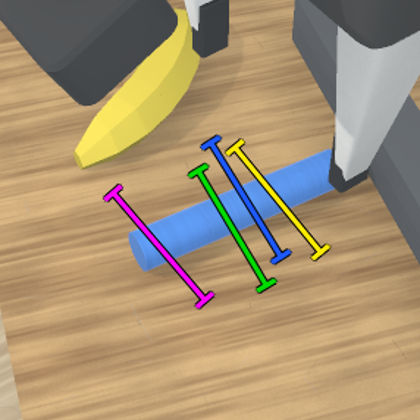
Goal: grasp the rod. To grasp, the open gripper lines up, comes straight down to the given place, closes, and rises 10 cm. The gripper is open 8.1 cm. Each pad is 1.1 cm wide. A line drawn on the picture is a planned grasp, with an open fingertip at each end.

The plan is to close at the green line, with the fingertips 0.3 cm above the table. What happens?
It's held firmly, and lifts cleanly.
